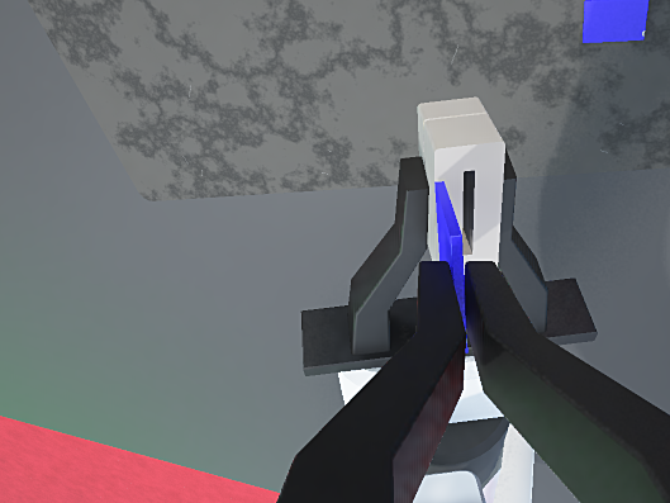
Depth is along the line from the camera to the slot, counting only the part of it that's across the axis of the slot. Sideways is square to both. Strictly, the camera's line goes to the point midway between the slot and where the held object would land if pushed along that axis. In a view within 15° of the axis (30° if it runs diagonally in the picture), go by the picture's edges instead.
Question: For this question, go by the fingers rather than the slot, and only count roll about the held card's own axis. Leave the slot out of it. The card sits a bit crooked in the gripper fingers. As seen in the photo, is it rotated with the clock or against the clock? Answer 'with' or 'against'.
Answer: against

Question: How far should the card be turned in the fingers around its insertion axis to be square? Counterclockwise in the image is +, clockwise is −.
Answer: -5°

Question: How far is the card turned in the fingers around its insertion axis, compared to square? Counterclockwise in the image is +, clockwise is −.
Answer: 5°

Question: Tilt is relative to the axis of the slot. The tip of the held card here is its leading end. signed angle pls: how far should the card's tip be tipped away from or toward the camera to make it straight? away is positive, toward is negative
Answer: -16°

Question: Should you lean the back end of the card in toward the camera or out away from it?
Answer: away

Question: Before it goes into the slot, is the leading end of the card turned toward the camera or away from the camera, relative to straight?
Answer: away

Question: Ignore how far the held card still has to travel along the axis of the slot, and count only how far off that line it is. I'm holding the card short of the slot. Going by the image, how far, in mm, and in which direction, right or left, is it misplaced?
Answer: 6.9 mm, left

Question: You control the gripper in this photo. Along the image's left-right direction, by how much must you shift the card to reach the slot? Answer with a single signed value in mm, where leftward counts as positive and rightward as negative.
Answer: -6.9 mm
